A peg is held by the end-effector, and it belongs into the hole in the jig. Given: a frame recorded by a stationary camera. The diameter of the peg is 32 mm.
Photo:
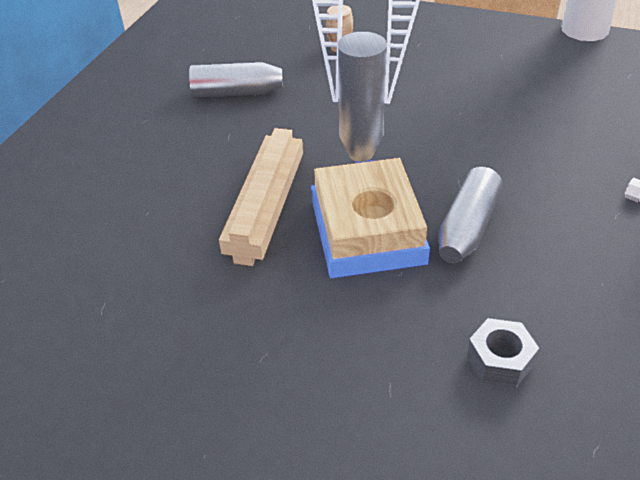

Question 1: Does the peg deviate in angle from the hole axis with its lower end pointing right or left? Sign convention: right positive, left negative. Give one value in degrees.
0
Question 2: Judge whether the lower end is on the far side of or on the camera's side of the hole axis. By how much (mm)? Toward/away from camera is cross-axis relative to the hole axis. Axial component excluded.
10.1 mm to the far side
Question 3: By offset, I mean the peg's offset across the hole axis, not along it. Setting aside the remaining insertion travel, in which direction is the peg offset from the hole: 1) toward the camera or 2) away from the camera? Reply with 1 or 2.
2
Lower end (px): [360, 154]
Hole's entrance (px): [373, 202]
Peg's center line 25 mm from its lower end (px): [361, 126]
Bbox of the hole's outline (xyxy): [352, 188, 394, 217]
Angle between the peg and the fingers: 37°
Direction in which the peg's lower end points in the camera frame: [0.03, 0.71, 0.70]
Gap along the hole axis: 38.7 mm
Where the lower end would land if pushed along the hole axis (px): [360, 193]
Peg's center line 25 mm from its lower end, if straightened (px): [361, 126]
